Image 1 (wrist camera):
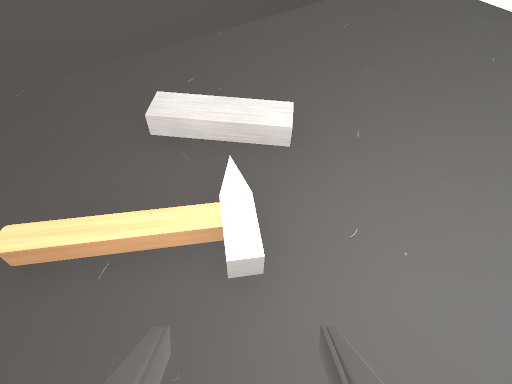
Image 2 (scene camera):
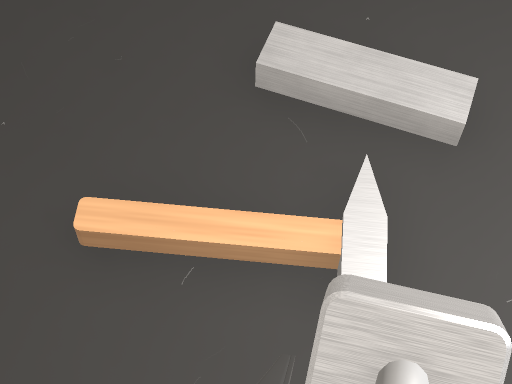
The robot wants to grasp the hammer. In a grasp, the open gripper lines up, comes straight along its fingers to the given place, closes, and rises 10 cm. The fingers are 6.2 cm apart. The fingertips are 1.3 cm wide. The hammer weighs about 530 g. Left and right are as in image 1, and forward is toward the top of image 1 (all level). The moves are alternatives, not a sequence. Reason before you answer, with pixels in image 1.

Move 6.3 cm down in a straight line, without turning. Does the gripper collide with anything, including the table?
Path of the gripper's tip: [245, 339] to [245, 372]
Height above the table: 9.1 cm to 2.8 cm
Nothing is in the way.
Answer: No.

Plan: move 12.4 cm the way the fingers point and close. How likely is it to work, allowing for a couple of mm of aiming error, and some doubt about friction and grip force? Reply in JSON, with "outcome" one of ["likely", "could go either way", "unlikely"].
Open fingertips: [207, 241] and [286, 241]
Their height above the table: 1.1 cm
Way in: clear.
The fingers overlap it by 2.9 cm from their tips.
Width at the pads: 3.1 cm
Once gripped, the pads press on it head-on.
Weight: about 530 g
Center of mass: [227, 221]
The pads can hold that.
Answer: {"outcome": "likely"}

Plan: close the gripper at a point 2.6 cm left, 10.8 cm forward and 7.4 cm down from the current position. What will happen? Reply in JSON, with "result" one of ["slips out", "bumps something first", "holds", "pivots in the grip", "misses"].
Open fingertips: [177, 223] and [255, 224]
Their height above the table: 1.6 cm
Way in: a finger hits the hammer at [256, 241].
Answer: {"result": "bumps something first"}

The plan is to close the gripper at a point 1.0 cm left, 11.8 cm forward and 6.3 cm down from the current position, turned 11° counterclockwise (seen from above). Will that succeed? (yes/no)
Open fingertips: [196, 211] and [274, 200]
Their height above the table: 2.8 cm
Way in: clear.
The fingers overlap it by 0.7 cm from their tips.
Width at the pads: 2.7 cm
Once gripped, the pads press on it head-on.
Weight: about 530 g
Center of mass: [227, 221]
The pads can hold that.
Answer: yes
